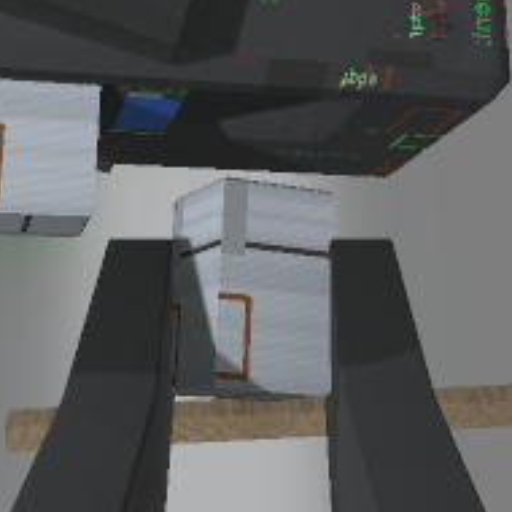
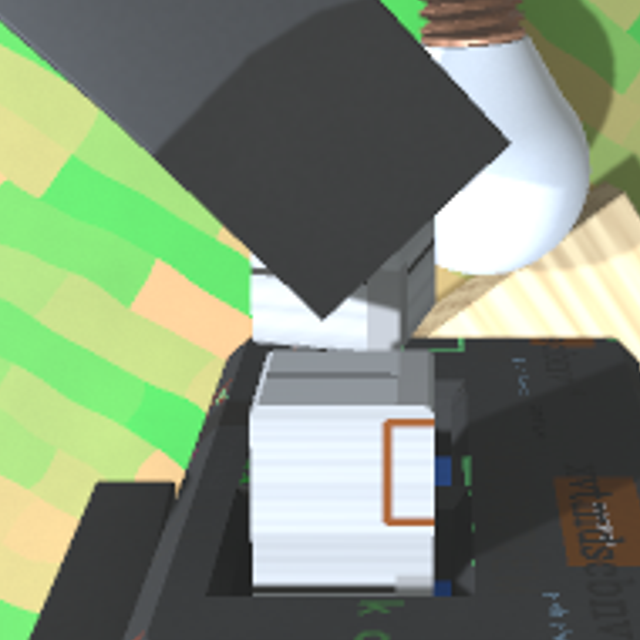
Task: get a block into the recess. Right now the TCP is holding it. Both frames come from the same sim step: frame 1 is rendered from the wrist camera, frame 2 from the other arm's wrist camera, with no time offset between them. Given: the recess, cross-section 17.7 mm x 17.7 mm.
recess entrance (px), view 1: (259, 118)
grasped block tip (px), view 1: (254, 194)
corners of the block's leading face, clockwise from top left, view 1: (180, 197), (227, 176), (329, 191), (278, 210)
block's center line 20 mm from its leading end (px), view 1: (246, 371)
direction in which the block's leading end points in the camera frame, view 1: [0.03, -0.92, 0.39]
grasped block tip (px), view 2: (347, 326)
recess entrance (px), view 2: (362, 416)
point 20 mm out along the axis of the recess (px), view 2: (361, 221)
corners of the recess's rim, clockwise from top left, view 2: (280, 385), (451, 385), (452, 451), (262, 451)
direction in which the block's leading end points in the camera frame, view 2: [-0.01, 0.97, 0.24]
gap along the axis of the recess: 10 mm
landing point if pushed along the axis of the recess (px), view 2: (347, 420)
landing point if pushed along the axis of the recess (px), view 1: (254, 114)
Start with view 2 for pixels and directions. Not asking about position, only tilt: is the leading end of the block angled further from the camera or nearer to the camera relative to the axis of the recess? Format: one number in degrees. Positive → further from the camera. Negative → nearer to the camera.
2.0
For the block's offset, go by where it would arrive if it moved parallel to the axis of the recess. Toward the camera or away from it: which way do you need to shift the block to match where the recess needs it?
Away
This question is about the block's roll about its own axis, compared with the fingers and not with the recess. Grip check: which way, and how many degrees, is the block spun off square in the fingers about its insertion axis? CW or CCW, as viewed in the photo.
CW 25.9°
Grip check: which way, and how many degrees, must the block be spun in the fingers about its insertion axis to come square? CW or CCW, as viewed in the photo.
CCW 25.9°
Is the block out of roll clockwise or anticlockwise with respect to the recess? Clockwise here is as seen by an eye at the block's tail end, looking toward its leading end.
clockwise
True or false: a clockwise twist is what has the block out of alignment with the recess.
True
